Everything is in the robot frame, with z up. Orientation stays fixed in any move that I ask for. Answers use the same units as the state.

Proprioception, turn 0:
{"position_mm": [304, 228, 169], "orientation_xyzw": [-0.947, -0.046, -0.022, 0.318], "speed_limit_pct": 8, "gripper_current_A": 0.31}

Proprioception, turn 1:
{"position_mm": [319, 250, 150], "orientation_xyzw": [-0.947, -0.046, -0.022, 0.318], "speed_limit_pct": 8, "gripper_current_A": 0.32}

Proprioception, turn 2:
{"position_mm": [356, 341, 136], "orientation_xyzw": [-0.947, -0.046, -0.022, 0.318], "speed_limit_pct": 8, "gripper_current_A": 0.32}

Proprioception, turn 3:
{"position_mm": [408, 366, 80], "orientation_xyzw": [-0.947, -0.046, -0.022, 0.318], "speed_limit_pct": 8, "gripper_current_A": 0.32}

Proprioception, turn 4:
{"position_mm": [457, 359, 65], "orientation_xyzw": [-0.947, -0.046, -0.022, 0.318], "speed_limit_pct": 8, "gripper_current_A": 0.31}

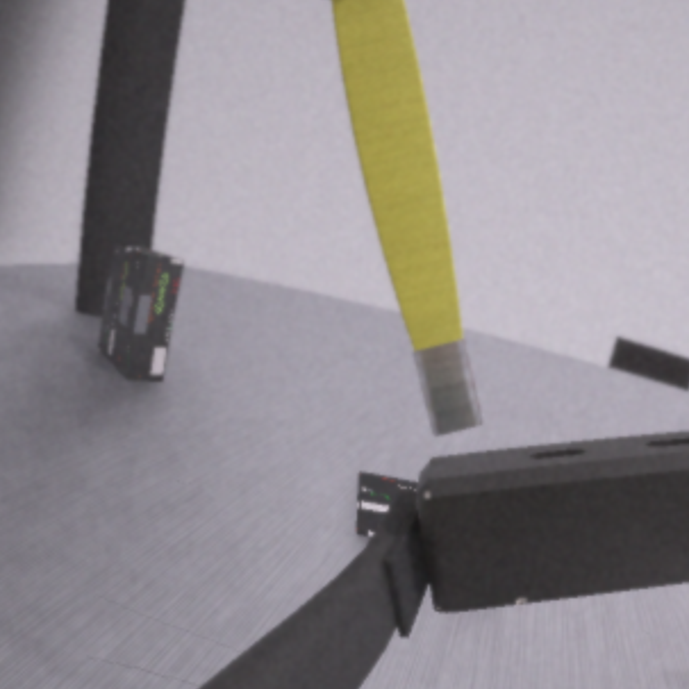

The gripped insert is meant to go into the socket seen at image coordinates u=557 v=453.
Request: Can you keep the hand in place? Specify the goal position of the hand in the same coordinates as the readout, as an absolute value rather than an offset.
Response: [457, 359, 65]
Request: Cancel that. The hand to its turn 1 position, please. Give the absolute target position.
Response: [319, 250, 150]
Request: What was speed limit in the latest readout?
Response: 8%
